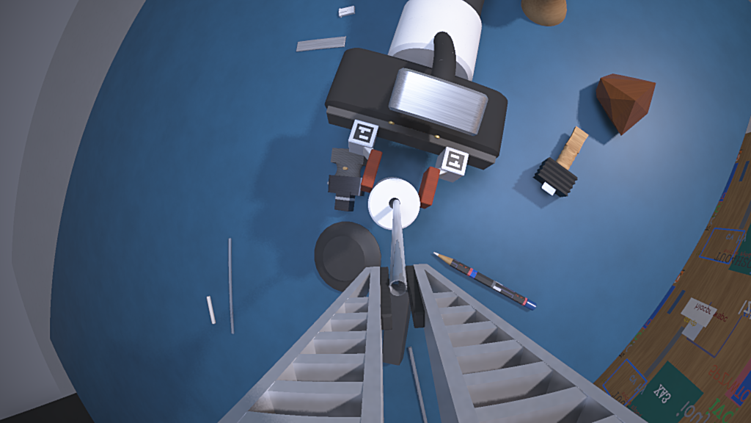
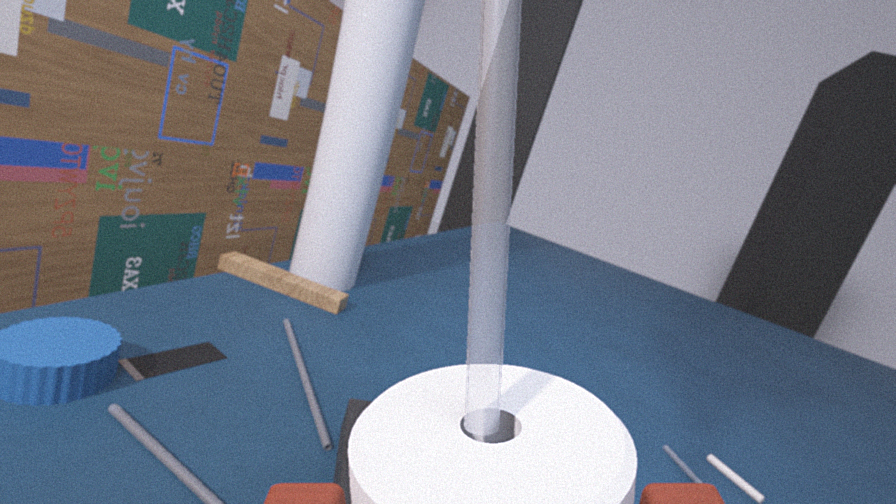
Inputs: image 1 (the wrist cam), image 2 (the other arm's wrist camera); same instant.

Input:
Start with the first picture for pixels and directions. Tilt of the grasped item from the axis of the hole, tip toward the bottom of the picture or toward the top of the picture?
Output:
up
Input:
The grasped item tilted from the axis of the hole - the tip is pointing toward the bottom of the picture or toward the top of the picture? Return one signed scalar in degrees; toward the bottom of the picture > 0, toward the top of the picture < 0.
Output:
-1.9
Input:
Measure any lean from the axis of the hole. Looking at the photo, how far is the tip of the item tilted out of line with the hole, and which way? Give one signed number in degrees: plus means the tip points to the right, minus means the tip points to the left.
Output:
2.8°
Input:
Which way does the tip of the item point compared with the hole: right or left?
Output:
Right
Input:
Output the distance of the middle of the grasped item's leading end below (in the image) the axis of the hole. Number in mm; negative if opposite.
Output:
-0.3
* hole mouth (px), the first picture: (394, 203)
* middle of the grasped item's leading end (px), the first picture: (396, 202)
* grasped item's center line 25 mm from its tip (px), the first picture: (396, 208)
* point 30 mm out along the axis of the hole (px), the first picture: (396, 209)
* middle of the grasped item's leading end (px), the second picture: (481, 425)
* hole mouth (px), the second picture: (490, 424)
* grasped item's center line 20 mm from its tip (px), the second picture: (489, 265)
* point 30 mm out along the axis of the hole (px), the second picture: (494, 181)
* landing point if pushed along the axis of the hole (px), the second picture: (481, 427)
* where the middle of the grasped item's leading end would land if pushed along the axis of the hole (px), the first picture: (396, 202)
